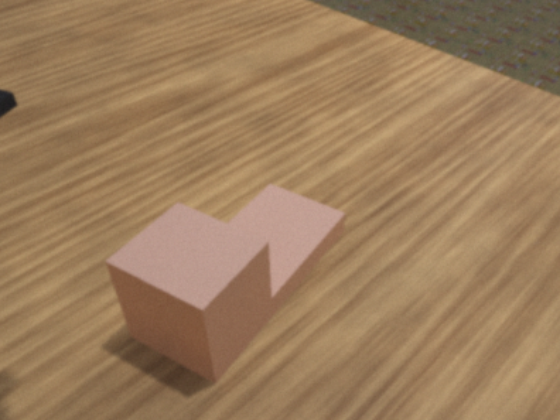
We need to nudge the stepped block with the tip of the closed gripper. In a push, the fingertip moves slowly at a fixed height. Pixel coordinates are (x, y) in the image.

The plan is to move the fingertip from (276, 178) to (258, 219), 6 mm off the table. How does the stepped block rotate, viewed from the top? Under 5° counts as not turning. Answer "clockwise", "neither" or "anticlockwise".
neither
